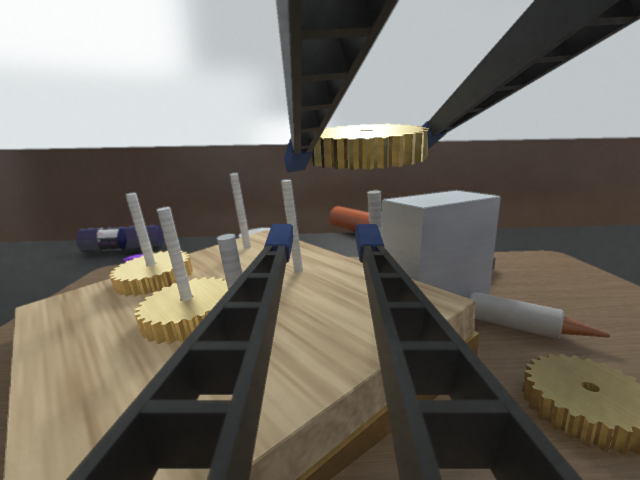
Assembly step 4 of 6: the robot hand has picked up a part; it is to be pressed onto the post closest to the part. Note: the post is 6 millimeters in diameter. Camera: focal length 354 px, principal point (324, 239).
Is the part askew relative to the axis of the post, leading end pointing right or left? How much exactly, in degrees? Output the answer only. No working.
Left, 3°
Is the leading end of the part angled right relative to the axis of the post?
No
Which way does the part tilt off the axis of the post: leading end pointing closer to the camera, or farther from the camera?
Farther
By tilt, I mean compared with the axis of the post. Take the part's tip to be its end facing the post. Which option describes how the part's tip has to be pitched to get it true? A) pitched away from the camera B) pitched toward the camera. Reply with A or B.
B
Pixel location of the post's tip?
(374, 192)
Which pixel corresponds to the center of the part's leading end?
(365, 157)
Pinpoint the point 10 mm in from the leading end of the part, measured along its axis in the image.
(365, 133)
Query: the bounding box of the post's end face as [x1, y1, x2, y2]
[367, 190, 380, 193]
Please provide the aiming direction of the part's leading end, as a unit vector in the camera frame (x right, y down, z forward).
[0.05, 0.92, 0.38]
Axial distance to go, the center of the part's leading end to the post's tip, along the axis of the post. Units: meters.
0.016 m
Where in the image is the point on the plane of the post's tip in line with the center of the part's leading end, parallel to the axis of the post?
(367, 194)
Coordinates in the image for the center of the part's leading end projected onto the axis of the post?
(371, 155)
